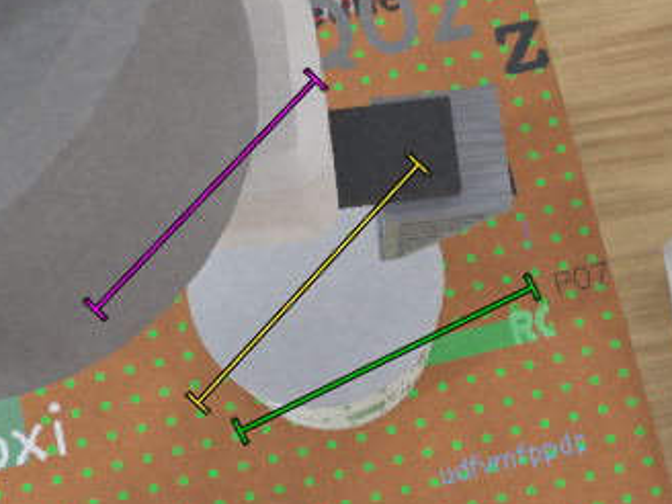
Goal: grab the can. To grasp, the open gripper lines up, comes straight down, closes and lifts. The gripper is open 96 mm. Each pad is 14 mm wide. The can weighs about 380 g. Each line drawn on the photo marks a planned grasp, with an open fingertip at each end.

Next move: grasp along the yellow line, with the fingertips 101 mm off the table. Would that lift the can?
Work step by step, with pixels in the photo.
Open fingertips: (197, 402) and (418, 164)
Way in: clear.
The fingers overlap it by 9 mm from their tips.
Width at the pads: 73 mm
Once gripped, the pads press on it head-on.
Weight: about 380 g
Center of mass: (325, 307), 2 mm horizontally from the middle of where it's gripped
The pads can hold that.
Answer: Yes
